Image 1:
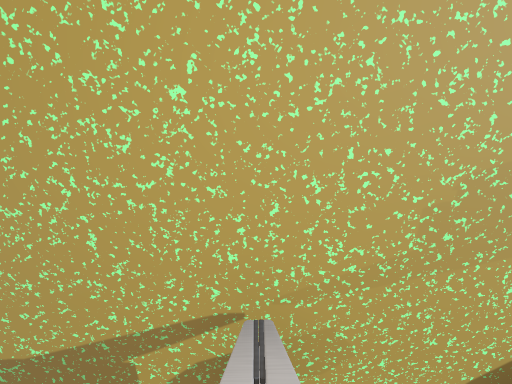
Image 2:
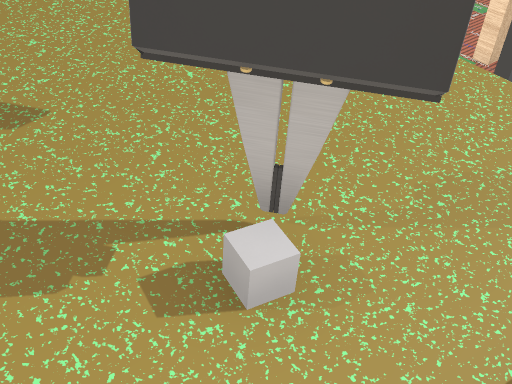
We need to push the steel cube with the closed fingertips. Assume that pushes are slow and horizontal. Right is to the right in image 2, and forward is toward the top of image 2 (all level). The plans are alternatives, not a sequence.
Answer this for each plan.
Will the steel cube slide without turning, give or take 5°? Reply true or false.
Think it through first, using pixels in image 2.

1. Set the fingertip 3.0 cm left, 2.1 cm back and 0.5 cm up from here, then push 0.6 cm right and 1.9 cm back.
Center of mass: (259, 263)
Path: (215, 227) to (226, 256)
Looking along the push, its line passes 1.4 cm right of the center of mass.
Pushing on the right turns it counterclockwise.
Answer: false

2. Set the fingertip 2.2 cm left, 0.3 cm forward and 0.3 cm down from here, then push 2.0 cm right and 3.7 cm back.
Center of mass: (259, 263)
Path: (231, 209) to (271, 262)
Looking along the push, its line passes 0.9 cm left of the center of mass.
Pushing on the left turns it clockwise.
Answer: false

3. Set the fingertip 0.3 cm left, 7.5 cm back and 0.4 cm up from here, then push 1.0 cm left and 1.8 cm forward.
Center of mass: (259, 263)
Path: (272, 318) to (249, 284)
Looking along the push, its line passes 1.1 cm left of the center of mass.
Pushing on the left turns it clockwise.
Answer: false

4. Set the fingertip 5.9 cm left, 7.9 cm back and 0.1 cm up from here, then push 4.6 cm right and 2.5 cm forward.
Center of mass: (259, 263)
Path: (137, 326) to (249, 286)
Looking along the push, its line passes 0.8 cm right of the center of mass.
Pushing on the right turns it counterclockwise.
Answer: false

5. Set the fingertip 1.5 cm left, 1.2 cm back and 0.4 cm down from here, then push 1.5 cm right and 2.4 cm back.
Center of mass: (259, 263)
Path: (245, 230) to (275, 266)
Looking along the push, its line passes 1.0 cm left of the center of mass.
Pushing on the left turns it clockwise.
Answer: false

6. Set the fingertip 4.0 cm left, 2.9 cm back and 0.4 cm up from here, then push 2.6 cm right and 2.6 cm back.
Center of mass: (259, 263)
Path: (192, 240) to (245, 282)
Looking along the push, its line passes 1.3 cm right of the center of mass.
Pushing on the right turns it counterclockwise.
Answer: false
